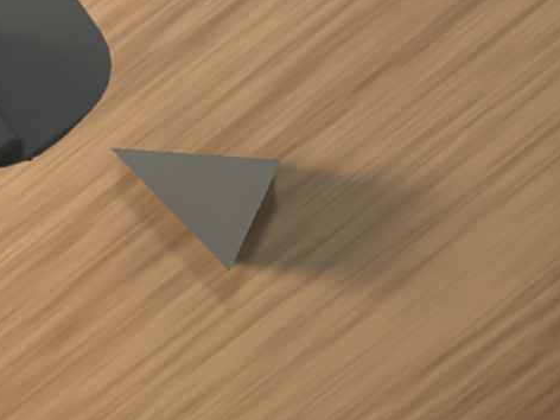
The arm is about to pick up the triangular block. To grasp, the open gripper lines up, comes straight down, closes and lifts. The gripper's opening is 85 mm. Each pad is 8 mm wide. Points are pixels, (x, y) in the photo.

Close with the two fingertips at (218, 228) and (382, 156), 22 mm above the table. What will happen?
A finger hits the triangular block on the way in.
